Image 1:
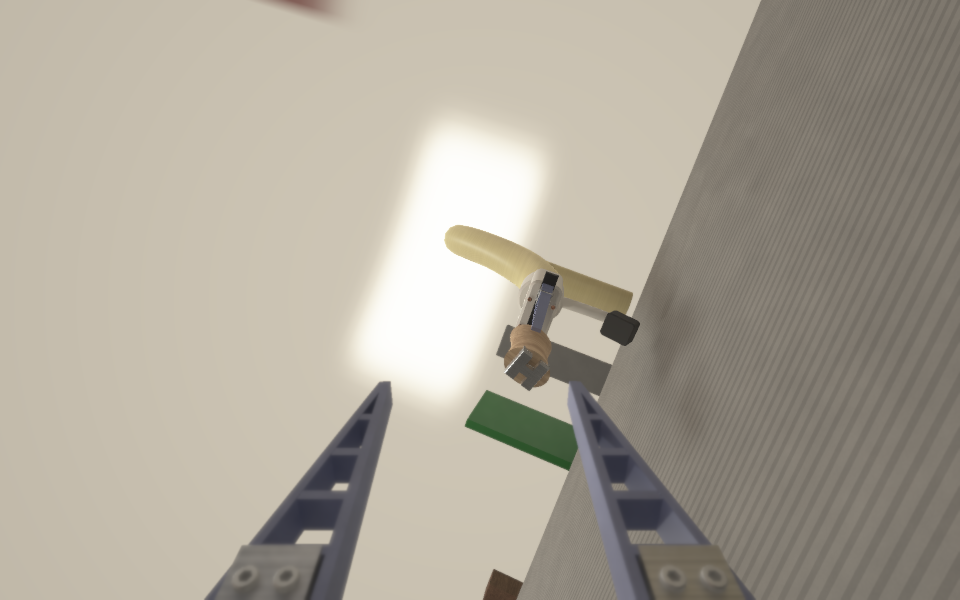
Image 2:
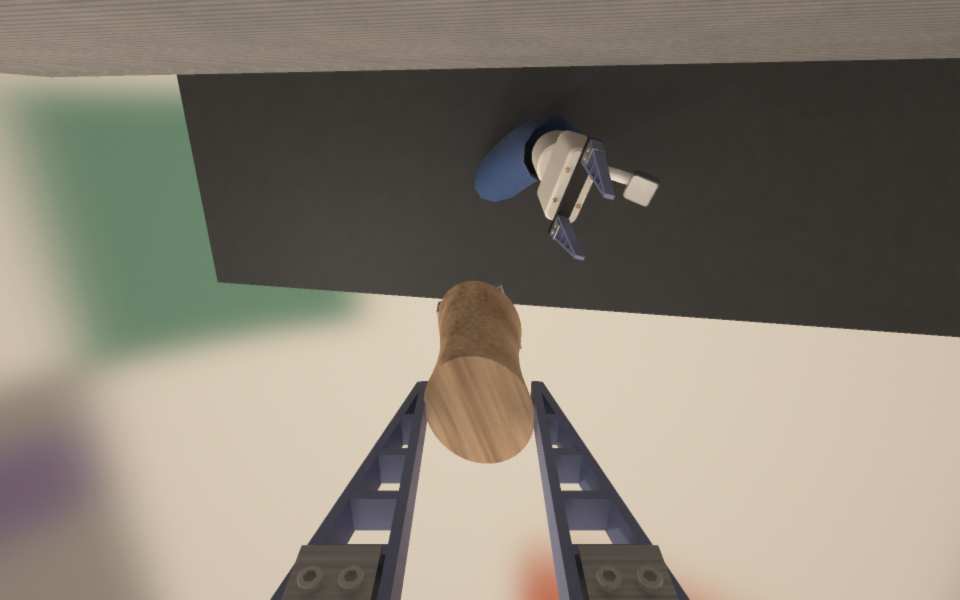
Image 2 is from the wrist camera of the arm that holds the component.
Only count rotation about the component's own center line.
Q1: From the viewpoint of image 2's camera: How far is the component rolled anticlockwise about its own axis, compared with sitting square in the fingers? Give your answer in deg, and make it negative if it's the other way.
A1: 19
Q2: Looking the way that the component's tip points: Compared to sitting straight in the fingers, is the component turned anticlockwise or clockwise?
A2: Anticlockwise
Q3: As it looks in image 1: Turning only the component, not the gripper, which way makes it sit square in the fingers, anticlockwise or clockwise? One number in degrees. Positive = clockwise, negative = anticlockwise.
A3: -19
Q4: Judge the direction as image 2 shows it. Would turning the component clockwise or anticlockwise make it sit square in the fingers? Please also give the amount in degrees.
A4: Clockwise, 19°
